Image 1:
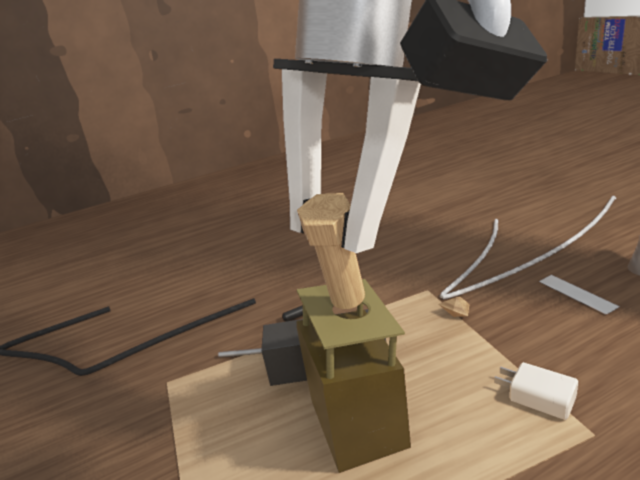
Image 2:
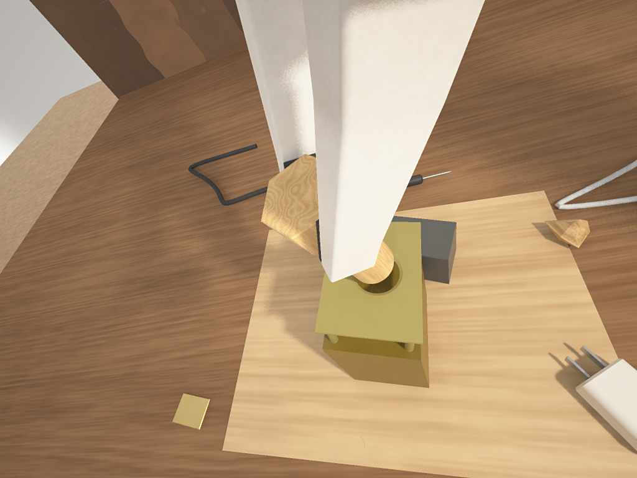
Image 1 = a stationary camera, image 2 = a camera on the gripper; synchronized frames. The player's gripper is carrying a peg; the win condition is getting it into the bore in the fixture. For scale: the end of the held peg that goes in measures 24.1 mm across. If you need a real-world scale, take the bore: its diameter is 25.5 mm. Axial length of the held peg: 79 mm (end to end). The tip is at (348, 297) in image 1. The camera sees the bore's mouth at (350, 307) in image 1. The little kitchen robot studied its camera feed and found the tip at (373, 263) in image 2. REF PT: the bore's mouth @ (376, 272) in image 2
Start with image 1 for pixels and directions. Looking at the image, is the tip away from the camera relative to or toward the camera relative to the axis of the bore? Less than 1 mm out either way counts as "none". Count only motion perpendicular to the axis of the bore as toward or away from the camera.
none
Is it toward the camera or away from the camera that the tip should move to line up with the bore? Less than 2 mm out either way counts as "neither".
neither
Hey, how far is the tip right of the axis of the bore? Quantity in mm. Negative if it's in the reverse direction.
-2
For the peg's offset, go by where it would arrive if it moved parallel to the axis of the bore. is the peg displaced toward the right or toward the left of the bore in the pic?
toward the left
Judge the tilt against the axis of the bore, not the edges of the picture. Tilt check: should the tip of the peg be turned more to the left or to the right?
left
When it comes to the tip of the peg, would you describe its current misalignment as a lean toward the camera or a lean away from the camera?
Away
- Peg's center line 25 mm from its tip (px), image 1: (341, 272)
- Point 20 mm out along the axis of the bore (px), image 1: (350, 283)
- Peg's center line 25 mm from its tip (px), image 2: (356, 247)
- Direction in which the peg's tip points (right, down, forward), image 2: [0.48, 0.38, 0.79]
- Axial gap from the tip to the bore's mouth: 8 mm
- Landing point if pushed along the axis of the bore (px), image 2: (374, 270)
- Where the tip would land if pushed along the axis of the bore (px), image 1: (347, 307)
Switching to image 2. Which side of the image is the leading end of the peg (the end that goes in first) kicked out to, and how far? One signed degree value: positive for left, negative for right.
-17.3°
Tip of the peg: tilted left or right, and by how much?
Right by 17.3°
